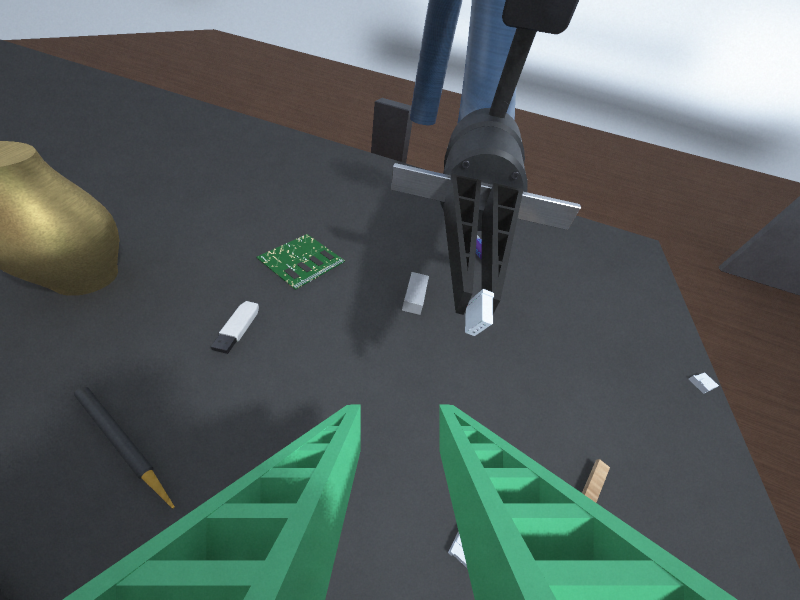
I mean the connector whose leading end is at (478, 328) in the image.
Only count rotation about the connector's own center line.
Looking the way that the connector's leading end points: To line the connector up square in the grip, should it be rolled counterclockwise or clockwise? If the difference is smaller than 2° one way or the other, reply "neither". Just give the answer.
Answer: Clockwise
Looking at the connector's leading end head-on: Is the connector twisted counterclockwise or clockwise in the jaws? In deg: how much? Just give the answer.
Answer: 17° clockwise
